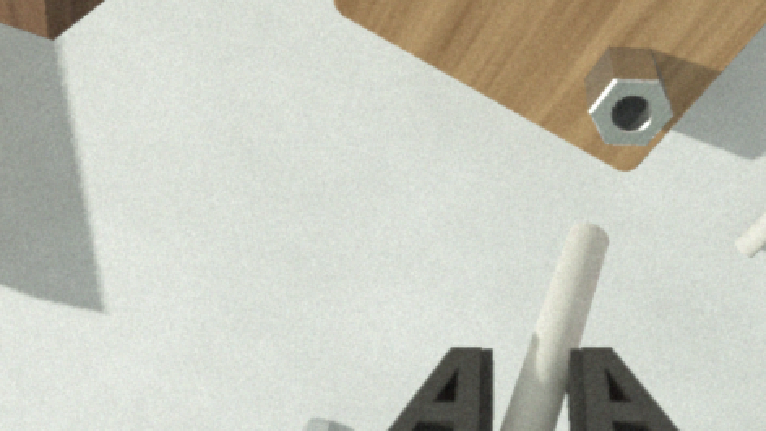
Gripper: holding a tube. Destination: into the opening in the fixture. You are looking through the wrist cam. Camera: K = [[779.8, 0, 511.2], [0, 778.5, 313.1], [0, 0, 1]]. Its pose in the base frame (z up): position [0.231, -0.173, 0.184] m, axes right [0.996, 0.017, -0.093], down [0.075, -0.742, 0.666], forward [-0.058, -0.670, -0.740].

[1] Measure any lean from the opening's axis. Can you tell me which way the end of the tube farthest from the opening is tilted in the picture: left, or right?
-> Left

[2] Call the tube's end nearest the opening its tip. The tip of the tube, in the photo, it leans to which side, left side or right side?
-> right

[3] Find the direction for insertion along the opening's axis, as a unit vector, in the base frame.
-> [-0.09, 0.06, -0.99]

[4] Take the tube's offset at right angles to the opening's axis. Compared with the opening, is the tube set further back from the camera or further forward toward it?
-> Further forward

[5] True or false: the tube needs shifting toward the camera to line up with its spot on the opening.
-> False

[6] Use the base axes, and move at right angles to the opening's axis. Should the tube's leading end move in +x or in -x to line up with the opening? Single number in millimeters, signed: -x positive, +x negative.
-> -11

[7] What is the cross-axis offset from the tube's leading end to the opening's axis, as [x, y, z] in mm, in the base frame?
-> [11.1, -0.9, -1.1]

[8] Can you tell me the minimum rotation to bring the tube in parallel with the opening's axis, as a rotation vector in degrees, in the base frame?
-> [-1, 15, 1]
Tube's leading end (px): x=588, y=239
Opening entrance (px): x=631, y=114
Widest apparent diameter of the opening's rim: 41 px
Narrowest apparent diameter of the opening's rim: 34 px
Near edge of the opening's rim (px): x=629, y=96
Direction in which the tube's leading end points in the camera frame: [0.27, -0.69, 0.67]
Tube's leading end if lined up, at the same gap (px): x=657, y=244
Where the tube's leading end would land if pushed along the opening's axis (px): x=574, y=109
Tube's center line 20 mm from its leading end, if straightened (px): x=598, y=330
